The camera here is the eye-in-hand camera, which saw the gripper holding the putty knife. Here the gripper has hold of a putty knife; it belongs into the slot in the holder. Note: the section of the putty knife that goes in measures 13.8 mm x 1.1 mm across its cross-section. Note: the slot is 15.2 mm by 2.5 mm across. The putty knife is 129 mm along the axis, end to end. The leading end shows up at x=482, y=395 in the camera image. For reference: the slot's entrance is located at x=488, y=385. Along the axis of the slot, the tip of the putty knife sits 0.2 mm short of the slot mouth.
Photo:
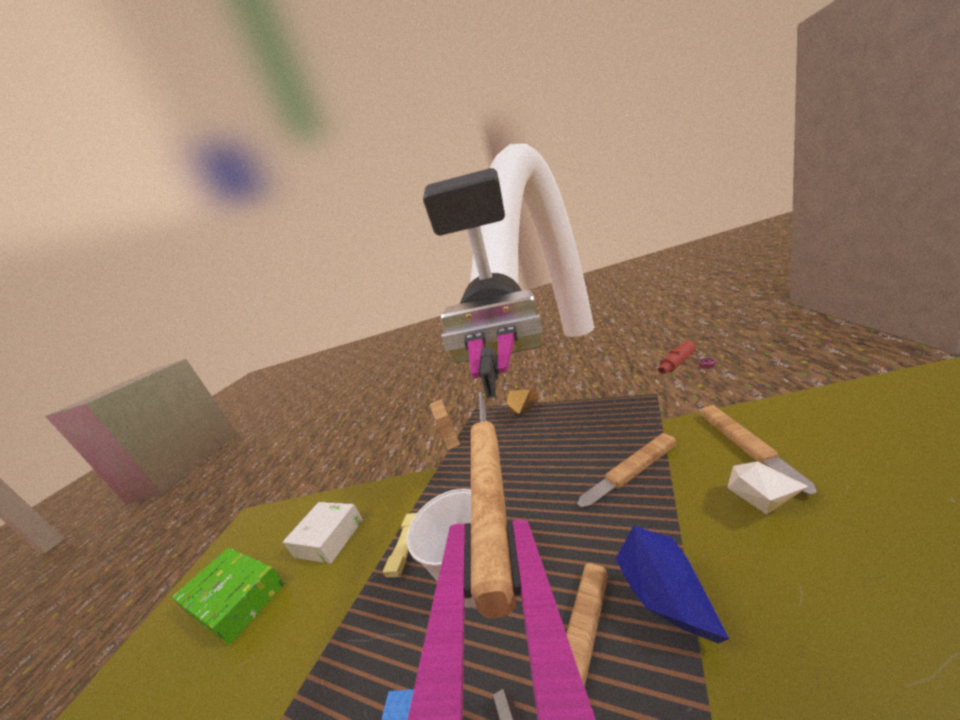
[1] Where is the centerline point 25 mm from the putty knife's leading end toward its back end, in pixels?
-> x=483, y=416

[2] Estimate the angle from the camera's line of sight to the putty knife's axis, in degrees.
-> 29.1

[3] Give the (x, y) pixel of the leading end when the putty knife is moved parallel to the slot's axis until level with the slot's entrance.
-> x=482, y=395

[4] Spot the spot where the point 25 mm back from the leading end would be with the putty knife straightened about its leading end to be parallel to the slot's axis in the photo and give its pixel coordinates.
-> x=480, y=417

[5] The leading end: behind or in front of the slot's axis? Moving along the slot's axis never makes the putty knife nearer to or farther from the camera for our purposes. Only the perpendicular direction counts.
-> Behind

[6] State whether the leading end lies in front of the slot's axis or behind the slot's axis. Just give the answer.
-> Behind

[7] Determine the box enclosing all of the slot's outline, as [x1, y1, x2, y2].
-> [483, 374, 492, 395]

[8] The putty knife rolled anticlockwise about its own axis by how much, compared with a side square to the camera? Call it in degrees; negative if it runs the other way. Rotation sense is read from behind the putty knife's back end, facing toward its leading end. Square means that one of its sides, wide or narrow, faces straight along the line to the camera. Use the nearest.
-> 9.8

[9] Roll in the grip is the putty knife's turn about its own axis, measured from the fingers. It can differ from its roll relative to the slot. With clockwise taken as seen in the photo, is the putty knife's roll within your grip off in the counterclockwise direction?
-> Yes

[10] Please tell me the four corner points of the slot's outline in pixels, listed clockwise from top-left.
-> x=483, y=375, x=487, y=374, x=492, y=395, x=488, y=395

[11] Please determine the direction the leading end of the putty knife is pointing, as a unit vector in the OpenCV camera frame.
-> [-0.02, -0.39, 0.92]

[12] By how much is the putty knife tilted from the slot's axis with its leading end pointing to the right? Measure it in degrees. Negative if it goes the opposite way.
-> -4.2

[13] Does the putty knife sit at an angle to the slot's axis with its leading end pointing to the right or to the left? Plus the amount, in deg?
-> 4.2° left

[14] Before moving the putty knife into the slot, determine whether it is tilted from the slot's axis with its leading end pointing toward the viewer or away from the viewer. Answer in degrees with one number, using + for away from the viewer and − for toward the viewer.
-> 1.3
